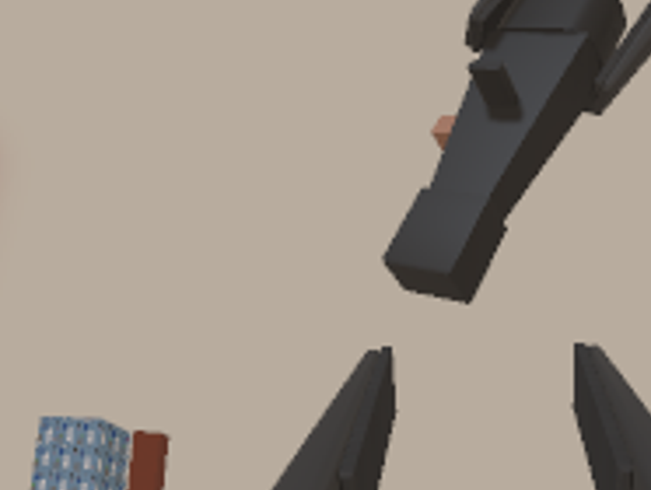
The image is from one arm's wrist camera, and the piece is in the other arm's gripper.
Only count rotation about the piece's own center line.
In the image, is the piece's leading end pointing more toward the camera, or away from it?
toward

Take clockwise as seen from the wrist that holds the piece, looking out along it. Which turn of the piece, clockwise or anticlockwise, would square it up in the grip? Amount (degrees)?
30 deg anticlockwise
